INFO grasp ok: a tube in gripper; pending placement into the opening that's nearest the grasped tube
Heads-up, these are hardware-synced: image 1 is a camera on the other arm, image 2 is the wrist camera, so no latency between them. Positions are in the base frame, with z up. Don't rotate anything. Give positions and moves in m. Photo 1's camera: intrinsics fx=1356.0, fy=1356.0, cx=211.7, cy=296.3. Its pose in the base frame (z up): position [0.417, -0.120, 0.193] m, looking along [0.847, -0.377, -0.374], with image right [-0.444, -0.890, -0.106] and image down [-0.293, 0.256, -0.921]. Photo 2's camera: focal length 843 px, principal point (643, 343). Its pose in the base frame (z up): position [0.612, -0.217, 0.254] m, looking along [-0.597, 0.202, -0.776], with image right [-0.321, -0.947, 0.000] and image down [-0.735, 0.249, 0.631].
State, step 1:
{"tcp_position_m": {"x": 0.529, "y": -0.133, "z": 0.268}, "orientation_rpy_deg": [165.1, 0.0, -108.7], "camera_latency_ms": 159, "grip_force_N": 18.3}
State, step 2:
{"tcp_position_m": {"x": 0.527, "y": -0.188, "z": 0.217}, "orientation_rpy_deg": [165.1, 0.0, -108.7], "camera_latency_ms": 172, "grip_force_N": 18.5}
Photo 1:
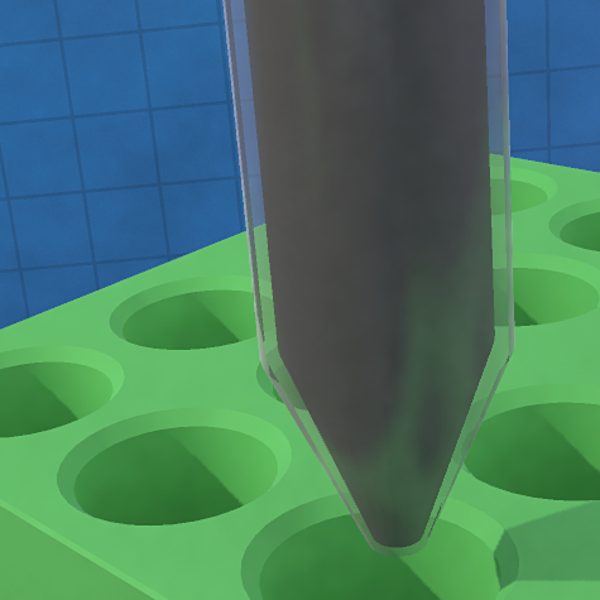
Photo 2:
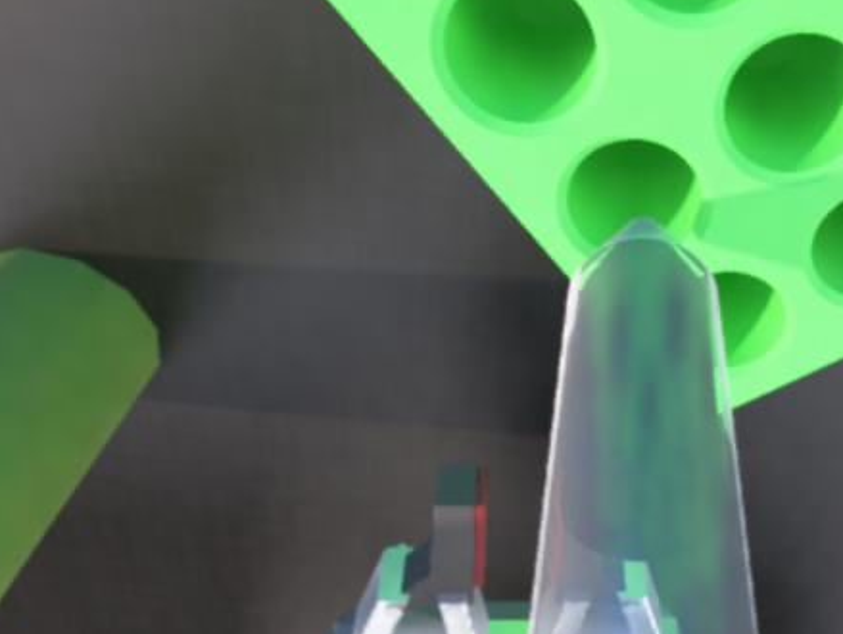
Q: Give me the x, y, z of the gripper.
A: {"x": 0.527, "y": -0.188, "z": 0.217}
